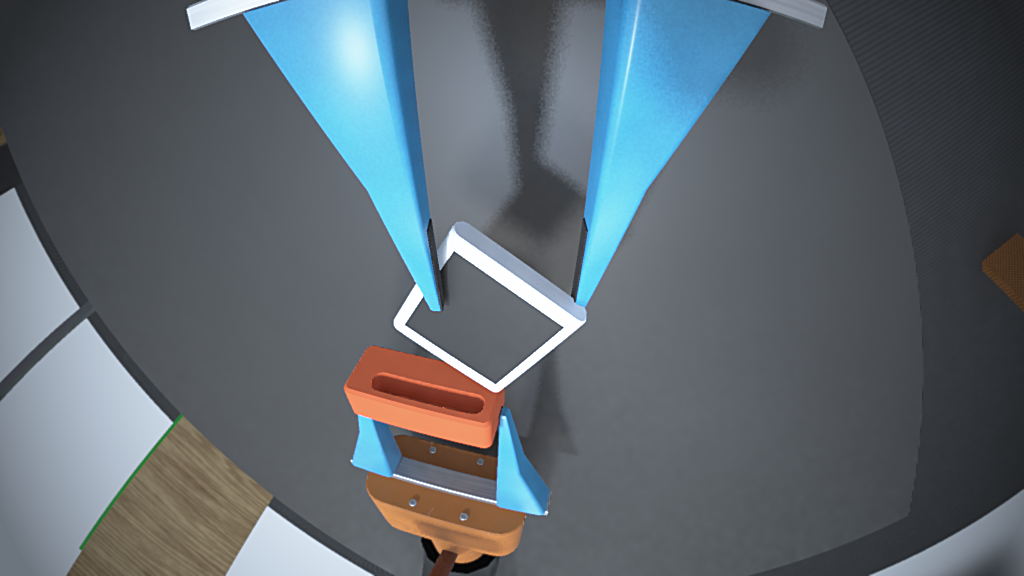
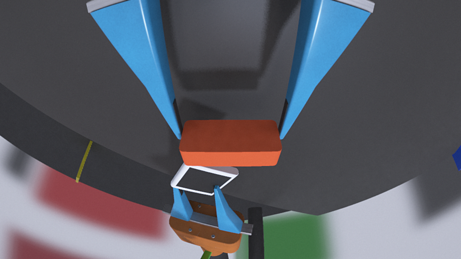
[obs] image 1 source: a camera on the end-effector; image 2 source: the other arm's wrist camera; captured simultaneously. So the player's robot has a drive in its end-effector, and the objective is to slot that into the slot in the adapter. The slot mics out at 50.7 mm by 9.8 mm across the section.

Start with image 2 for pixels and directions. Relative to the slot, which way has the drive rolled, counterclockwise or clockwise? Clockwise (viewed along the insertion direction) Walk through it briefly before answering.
Across its leading end, its midline runs from x=187, y=158 to x=238, y=171
Matched to the slot, that would run from x=188, y=157 to x=238, y=173
So it's rolled about 3° clockwise
So: Clockwise
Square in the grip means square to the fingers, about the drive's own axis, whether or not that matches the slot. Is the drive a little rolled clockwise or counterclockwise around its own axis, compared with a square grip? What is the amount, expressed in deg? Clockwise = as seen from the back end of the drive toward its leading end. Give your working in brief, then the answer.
Across its leading end, its midline runs from x=187, y=158 to x=238, y=171
Square in the fingers, that would run from x=190, y=151 to x=237, y=179
So it's rolled about 19° clockwise
So: 19° clockwise
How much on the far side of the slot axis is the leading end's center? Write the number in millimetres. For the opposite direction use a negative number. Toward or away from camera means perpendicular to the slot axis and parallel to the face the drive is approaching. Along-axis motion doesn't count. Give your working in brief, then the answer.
Image 2: leading end at x=214, y=165, slot at x=225, y=156
Image 1: leading end at x=449, y=353, slot at x=425, y=392
Let g be the gap along the axis, d the offset away from image 2's camera, and s the offset to the right in image 2
s ≈ -9.7 mm
In image 2 it looks 7.6 mm out along the axis: 0.57 g - 0.82 d - 0.05 s = 7.6
In image 1 it looks 13.0 mm out along the axis: 0.6 g + 0.64 d + 0.48 s = 13.0
Solving: g = 22.2 mm, d = 6.8 mm
So: 6.8
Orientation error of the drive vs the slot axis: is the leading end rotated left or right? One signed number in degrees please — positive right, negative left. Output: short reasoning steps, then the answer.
Leading end at x=214, y=165
50 mm back along its center line: x=193, y=187
If it were straight, that would be at x=218, y=190
The difference has a component of 23.7 px left
At about 0.93 px/mm, that's 23.7 / 0.93 = 25.5 mm
Its back end leans asin(25.5 / 50) = 31° that way, so its leading end points right
So: 31
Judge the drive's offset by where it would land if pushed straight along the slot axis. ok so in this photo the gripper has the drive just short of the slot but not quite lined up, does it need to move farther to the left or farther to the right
farther to the right
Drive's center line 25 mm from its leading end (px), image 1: x=479, y=320
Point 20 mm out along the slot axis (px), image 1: x=419, y=362
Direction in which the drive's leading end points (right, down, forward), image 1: [-0.52, 0.57, 0.63]
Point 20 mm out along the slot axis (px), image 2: x=226, y=170
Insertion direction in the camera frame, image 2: [-0.01, -0.69, -0.73]
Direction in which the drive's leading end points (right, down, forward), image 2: [0.51, -0.60, -0.61]
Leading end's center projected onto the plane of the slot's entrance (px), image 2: x=212, y=150
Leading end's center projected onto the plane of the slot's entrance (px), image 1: x=453, y=387
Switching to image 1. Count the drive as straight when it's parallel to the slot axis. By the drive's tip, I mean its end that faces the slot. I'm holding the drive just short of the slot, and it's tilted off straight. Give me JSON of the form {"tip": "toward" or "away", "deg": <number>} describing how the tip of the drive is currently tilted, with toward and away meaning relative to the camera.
{"tip": "away", "deg": 16}
